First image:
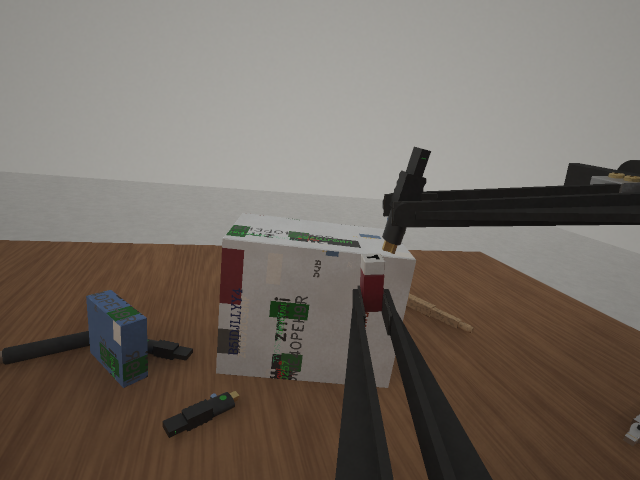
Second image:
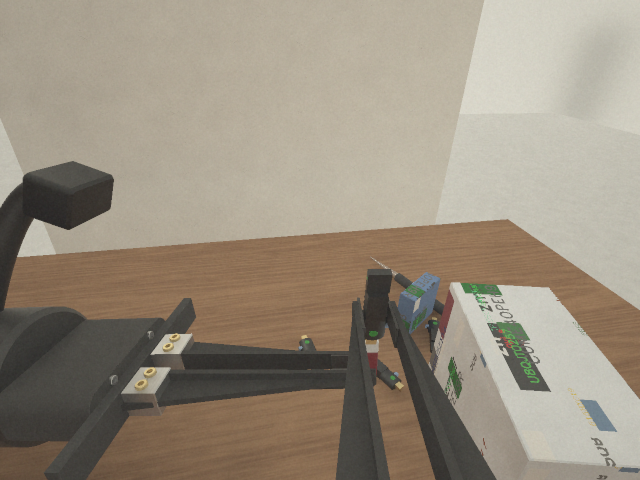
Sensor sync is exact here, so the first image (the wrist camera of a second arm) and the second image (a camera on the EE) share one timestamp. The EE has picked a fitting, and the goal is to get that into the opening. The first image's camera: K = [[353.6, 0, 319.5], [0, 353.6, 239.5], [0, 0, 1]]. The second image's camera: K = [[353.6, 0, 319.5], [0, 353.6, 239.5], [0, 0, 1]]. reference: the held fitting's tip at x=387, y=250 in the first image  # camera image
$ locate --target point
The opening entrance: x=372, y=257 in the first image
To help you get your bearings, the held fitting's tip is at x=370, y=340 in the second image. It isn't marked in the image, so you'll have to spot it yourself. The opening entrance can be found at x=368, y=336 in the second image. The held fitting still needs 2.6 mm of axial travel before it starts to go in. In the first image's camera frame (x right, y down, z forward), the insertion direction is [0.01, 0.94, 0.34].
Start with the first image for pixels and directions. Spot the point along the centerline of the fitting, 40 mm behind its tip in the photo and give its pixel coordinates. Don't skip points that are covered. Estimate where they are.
x=420, y=154

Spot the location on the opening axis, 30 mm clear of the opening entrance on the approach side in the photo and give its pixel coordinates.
x=376, y=185

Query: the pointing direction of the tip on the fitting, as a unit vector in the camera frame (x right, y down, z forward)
[-0.25, 0.92, 0.30]

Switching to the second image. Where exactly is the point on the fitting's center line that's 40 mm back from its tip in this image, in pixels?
x=379, y=276

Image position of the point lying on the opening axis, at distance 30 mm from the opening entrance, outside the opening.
x=371, y=281

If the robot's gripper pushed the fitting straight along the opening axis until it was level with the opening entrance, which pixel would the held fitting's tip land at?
x=370, y=344

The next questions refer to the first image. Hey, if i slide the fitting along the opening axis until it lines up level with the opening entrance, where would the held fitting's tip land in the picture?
x=387, y=256

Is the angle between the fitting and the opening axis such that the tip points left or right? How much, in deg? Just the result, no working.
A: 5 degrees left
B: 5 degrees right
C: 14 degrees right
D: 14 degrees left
D

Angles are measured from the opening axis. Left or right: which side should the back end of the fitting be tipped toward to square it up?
Left

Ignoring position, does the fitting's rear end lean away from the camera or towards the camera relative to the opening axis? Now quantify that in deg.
away, 4 degrees

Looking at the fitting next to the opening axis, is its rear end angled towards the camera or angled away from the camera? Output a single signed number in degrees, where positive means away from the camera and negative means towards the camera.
4

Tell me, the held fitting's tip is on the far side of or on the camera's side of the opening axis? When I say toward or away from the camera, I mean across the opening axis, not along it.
far side

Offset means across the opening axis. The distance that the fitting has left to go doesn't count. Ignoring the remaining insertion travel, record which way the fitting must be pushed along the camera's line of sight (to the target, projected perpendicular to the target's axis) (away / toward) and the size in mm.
Toward, 1 mm

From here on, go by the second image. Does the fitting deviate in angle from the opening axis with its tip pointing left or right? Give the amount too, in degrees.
left, 3 degrees

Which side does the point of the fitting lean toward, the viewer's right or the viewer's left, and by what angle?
The viewer's left, 3°

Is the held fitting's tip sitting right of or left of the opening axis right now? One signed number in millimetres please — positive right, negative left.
1
